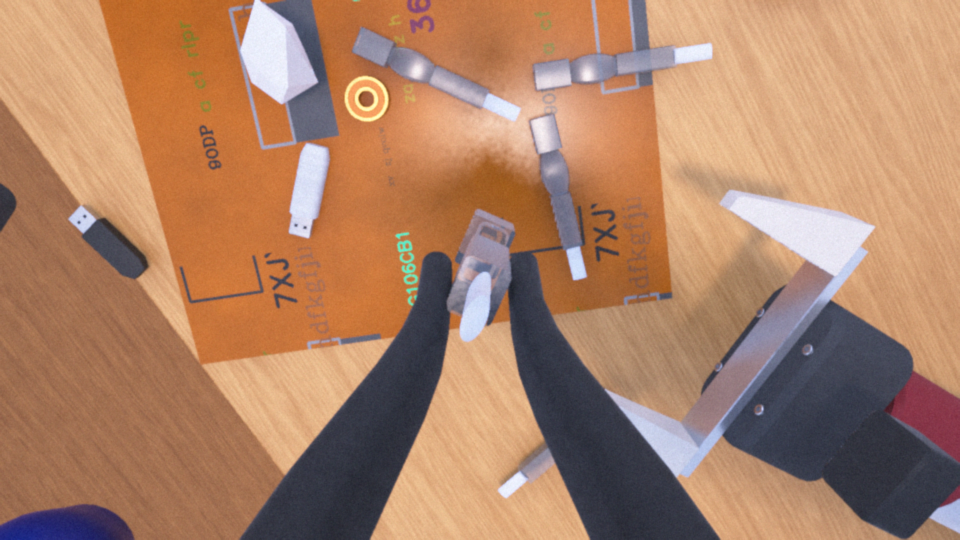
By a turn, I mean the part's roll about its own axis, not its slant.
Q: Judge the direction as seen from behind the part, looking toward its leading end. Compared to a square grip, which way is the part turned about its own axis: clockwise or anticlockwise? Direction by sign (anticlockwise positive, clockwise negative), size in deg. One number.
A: -24
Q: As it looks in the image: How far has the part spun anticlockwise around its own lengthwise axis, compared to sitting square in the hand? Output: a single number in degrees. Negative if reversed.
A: -24
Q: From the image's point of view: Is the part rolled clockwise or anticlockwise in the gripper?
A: Clockwise
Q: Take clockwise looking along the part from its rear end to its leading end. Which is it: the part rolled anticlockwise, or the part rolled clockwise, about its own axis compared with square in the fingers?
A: Clockwise
